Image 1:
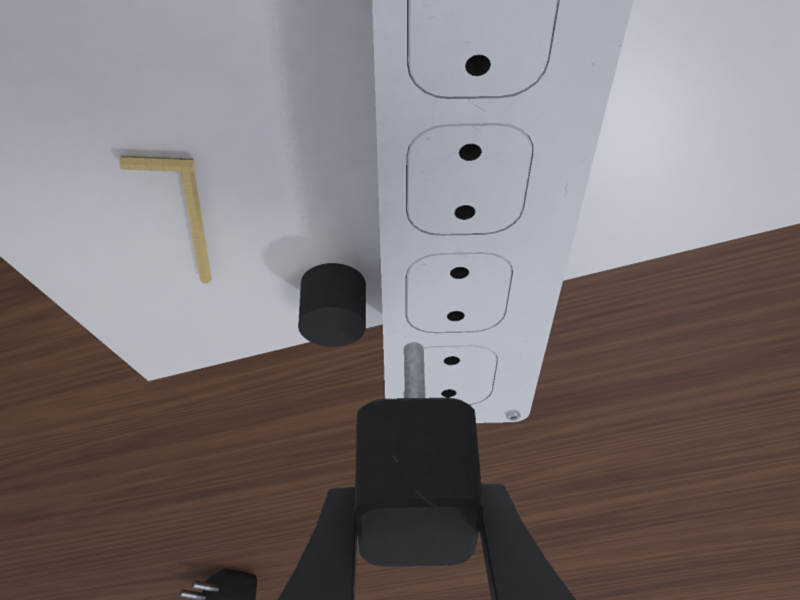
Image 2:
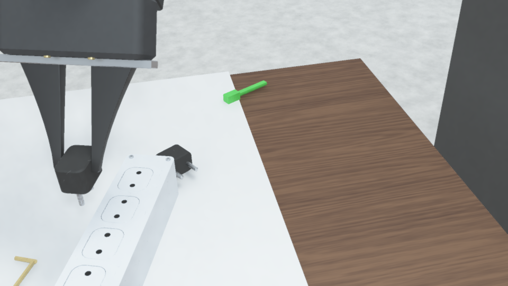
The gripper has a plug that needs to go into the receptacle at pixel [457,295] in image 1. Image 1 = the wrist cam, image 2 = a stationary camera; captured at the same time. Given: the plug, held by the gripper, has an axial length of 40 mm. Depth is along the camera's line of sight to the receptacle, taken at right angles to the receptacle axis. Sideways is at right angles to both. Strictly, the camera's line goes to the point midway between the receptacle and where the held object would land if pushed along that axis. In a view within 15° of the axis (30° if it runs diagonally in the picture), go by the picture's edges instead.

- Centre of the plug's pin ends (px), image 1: (413, 369)
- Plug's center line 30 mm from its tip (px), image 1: (416, 492)
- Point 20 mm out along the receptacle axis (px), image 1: (463, 356)
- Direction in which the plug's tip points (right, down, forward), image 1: [-0.02, -0.80, 0.60]
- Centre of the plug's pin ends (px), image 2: (86, 196)
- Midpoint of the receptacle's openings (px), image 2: (103, 243)
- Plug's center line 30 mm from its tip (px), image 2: (78, 167)
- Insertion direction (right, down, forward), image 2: [0.03, 0.82, 0.57]
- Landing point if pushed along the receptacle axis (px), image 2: (95, 227)
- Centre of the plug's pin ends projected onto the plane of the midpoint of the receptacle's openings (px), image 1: (408, 256)

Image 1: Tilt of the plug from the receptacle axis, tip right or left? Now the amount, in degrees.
Right, 1°

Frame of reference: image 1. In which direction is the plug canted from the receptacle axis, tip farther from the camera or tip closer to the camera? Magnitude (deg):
Closer, 1°

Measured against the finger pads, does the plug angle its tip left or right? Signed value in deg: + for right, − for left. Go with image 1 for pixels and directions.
1

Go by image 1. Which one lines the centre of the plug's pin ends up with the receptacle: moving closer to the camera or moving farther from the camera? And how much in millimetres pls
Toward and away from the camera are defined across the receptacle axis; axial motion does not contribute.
Farther, 17.5 mm

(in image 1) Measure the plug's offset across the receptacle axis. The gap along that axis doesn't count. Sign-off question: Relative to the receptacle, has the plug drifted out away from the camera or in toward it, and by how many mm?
In toward the camera, 17.5 mm
